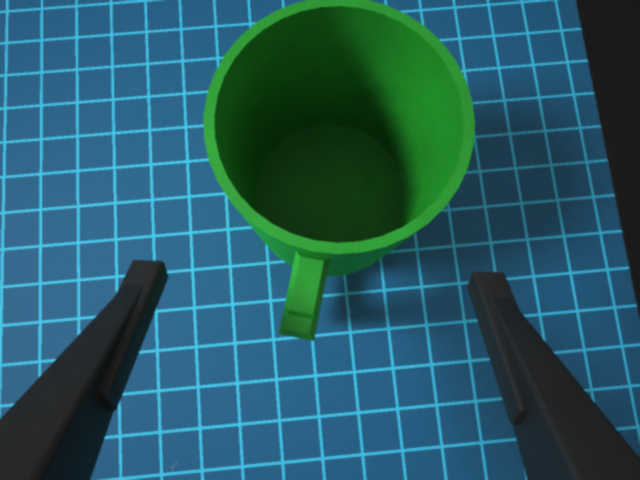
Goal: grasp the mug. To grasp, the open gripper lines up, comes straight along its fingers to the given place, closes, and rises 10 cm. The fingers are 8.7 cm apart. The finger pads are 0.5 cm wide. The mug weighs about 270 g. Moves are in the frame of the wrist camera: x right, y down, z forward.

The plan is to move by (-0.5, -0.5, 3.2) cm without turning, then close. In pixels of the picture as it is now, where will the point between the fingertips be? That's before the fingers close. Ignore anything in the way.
(305, 253)

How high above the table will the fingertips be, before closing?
7.7 cm

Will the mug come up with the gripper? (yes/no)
yes
